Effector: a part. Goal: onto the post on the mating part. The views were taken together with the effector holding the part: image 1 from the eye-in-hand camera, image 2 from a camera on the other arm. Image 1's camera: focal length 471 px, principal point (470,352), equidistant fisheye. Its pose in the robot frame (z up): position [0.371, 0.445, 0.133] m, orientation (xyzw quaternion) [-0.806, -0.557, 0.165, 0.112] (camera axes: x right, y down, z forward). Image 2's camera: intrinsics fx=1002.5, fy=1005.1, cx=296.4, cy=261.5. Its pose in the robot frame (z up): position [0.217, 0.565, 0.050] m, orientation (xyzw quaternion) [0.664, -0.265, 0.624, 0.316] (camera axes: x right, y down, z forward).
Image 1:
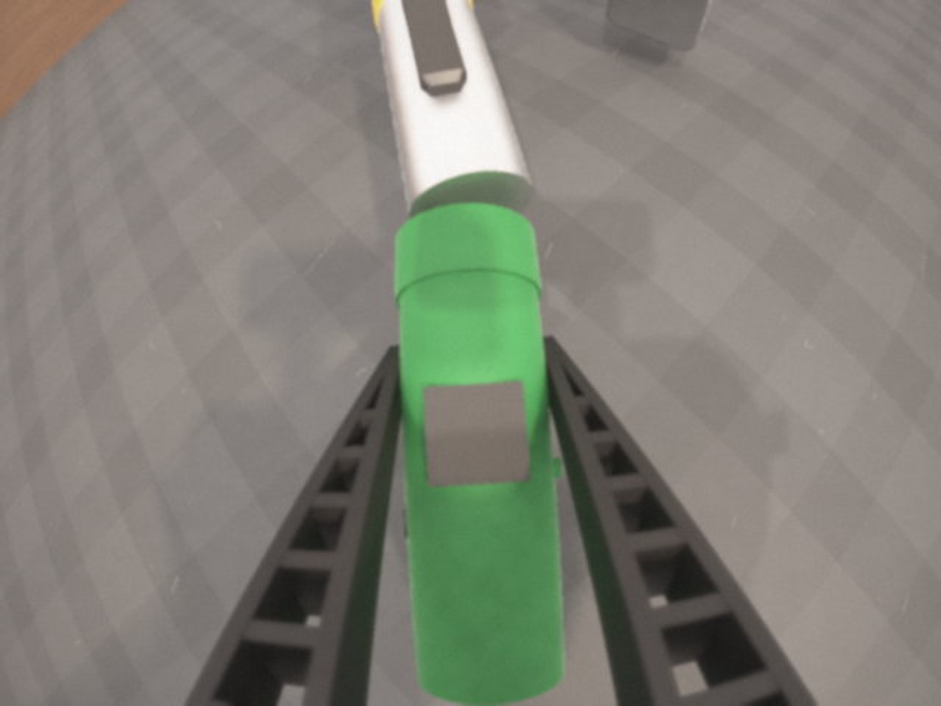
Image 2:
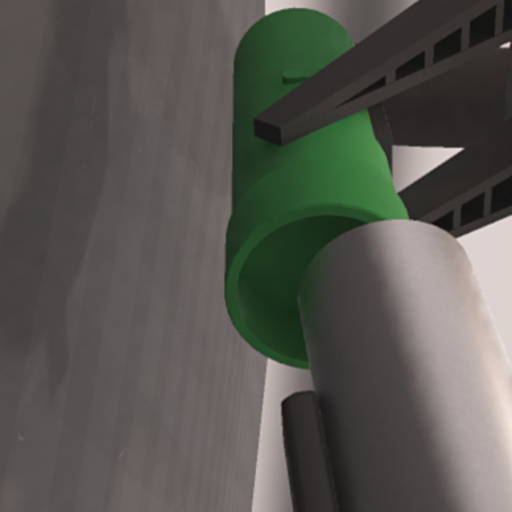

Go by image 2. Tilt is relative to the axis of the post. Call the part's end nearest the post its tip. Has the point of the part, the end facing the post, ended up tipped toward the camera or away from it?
Toward the camera
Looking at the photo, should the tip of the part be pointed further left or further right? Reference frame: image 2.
It should be pointed further right.
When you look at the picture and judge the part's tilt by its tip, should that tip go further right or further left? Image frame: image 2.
The tip should go further right.
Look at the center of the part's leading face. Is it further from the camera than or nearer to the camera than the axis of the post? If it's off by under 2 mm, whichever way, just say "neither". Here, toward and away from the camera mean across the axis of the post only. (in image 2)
neither
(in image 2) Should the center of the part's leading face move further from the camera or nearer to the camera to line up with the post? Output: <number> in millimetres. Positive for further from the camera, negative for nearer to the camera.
-0.7
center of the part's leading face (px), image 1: (465,240)
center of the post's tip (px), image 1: (471,206)
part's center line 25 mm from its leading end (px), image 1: (471,353)
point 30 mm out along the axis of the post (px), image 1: (504,349)
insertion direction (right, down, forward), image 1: [-0.20, -0.96, 0.20]
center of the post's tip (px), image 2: (385,290)
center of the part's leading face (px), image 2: (324,292)
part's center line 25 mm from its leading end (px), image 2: (314,209)
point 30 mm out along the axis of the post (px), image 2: (351,170)
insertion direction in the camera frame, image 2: [0.12, 0.64, -0.76]
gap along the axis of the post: 3.5 mm
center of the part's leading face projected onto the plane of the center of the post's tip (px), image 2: (328,308)
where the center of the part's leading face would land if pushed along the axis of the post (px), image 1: (461,226)
